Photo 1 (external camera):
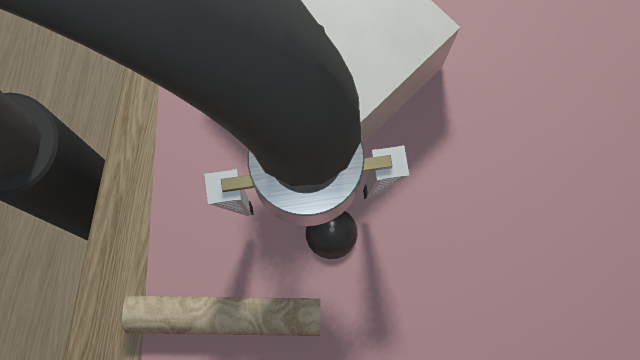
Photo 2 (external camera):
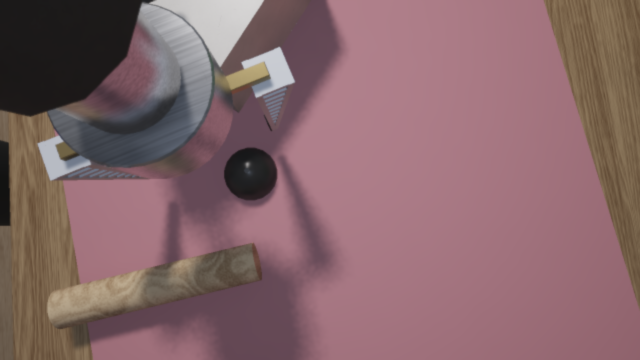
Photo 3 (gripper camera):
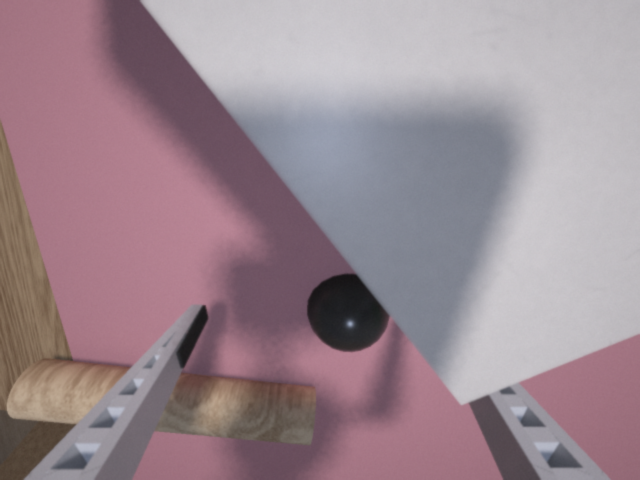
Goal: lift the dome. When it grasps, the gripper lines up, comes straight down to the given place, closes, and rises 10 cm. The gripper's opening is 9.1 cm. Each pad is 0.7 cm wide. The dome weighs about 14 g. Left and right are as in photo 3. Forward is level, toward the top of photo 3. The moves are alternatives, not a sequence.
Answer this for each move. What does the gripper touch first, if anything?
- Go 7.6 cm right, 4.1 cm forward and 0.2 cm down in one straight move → The box
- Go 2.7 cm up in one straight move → Nothing
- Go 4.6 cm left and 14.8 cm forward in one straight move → The box
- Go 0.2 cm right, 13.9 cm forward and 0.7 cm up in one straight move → The box
